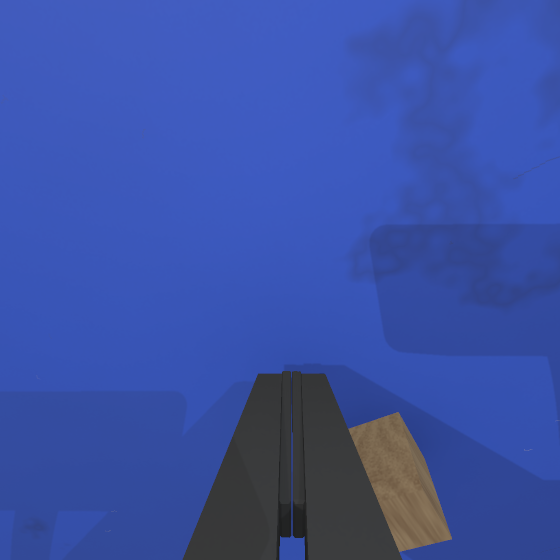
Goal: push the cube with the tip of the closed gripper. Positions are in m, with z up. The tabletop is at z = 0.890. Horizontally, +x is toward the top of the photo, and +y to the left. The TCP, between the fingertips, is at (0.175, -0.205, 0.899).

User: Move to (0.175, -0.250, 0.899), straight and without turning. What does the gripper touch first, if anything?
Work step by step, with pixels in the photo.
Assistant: Path of the gripper's tip: (291, 387) to (463, 390)
Height above the table: 0.009 m to 0.009 m
Nothing is in the way.
Answer: Nothing
